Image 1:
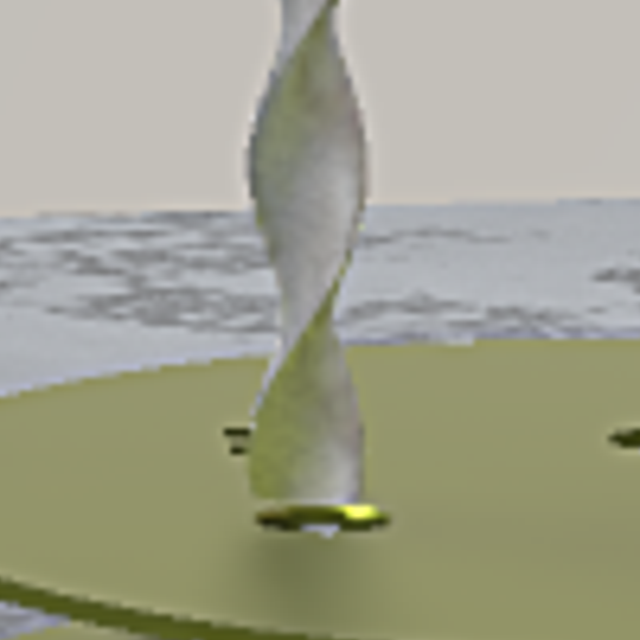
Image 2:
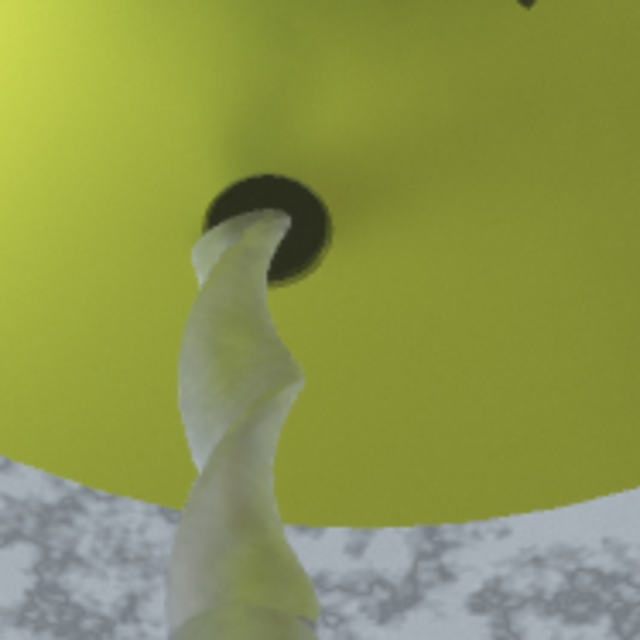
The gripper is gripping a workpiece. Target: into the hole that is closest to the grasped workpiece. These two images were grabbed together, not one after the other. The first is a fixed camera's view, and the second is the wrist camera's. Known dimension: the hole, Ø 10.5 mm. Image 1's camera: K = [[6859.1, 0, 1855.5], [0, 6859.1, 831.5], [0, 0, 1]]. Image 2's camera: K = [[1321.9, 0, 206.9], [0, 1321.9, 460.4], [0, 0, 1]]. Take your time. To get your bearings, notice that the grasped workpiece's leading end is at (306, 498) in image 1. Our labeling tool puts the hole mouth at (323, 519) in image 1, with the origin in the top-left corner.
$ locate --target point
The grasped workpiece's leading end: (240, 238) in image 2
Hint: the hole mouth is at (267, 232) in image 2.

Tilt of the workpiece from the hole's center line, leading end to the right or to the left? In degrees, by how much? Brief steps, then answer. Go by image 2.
Leading end at (240, 238)
30 mm back along its center line: (241, 457)
If it were straight, that would be at (228, 451)
The difference has a component of 13.2 px to the right
At about 14.45 px/mm, that's 13.2 / 14.45 = 0.9 mm
Its back end leans asin(0.9 / 30) = 2° that way, so its leading end points to the left
Answer: 2° left
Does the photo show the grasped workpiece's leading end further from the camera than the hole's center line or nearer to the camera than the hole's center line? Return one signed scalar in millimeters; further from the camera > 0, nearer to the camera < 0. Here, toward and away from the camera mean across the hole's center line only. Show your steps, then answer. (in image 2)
Image 2: leading end at (240, 238), hole at (267, 232)
Image 1: leading end at (306, 498), hole at (323, 519)
Let g be the gap along the axis, d the offset away from image 2's camera, and s the offset to the right in image 2
s ≈ -2.3 mm
In image 2 it looks 0.5 mm out along the axis: 0.48 g + 0.88 d + 0.02 s = 0.5
In image 1 it looks 1.7 mm out along the axis: 0.98 g - 0.12 d - 0.15 s = 1.7
Solving: g = 1.4 mm, d = -0.1 mm
Answer: -0.1
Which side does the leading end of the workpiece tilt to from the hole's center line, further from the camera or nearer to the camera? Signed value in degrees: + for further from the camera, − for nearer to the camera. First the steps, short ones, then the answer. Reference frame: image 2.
Leading end at (240, 238)
30 mm back along its center line: (241, 457)
If it were straight, that would be at (228, 451)
The difference has a component of 4.8 px further from the camera
At about 11.34 px/mm, that's 4.8 / 11.34 = 0.4 mm
Its back end leans asin(0.4 / 30) = 1° that way, so its leading end points nearer to the camera
Answer: -1
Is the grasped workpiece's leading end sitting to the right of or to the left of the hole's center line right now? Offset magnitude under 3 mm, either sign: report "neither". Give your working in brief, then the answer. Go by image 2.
Leading end at (240, 238), hole at (267, 232)
Gap along the axis ≈ 1.3 mm
Pushed straight in, it lands at (240, 231)
Its miss has a component of 26.7 px to the left
Scale that way ≈ 11.42 px/mm
Offset = 26.7 / 11.42 = 2.3 mm
Answer: neither
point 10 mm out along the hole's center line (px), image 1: (323, 396)
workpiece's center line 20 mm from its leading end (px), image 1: (307, 254)
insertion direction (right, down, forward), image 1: [-0.05, 0.97, 0.23]
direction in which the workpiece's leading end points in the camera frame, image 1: [-0.06, 0.96, 0.26]
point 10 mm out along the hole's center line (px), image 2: (266, 292)
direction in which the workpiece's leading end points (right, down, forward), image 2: [0.02, -0.63, 0.77]
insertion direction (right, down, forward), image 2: [0.05, -0.62, 0.78]
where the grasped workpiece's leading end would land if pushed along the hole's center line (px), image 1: (306, 514)
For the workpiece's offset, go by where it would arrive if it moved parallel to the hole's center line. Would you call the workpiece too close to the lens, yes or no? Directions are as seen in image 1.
No
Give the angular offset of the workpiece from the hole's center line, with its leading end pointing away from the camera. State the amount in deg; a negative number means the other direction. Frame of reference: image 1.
2
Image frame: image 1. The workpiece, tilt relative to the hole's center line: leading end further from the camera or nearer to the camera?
further
